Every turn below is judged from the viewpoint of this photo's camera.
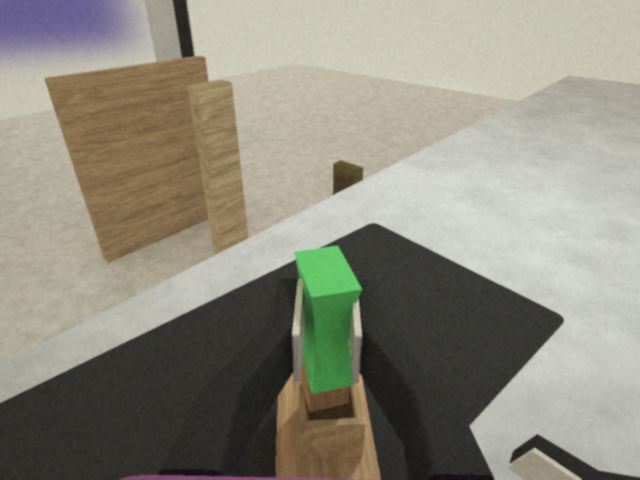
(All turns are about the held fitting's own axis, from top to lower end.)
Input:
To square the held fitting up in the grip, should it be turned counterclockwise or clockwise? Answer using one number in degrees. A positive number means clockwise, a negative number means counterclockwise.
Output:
16
